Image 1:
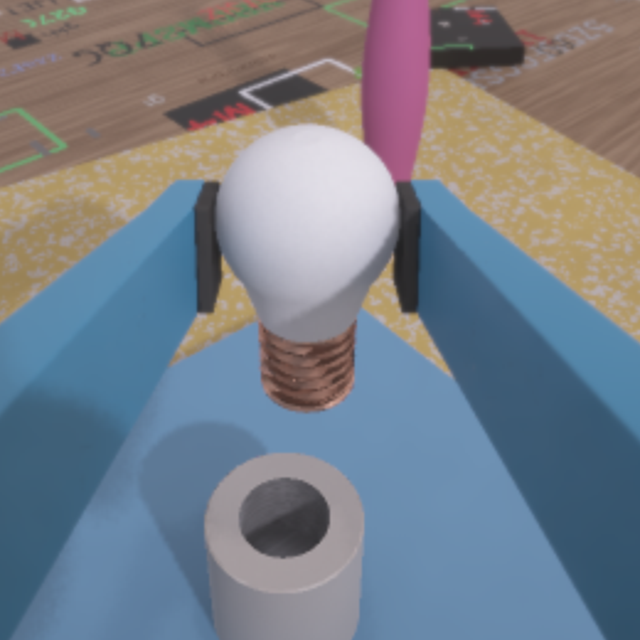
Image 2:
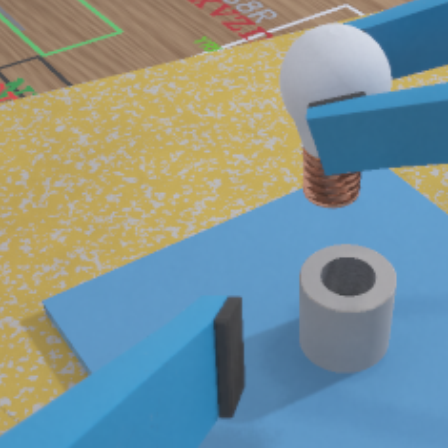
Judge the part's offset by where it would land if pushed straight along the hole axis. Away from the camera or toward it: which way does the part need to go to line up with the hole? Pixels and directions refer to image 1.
toward
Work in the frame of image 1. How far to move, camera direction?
6.3 mm toward the camera.
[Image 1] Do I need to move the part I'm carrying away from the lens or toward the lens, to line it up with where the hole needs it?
I need to move it toward the lens.
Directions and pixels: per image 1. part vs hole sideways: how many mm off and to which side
4.4 mm, right
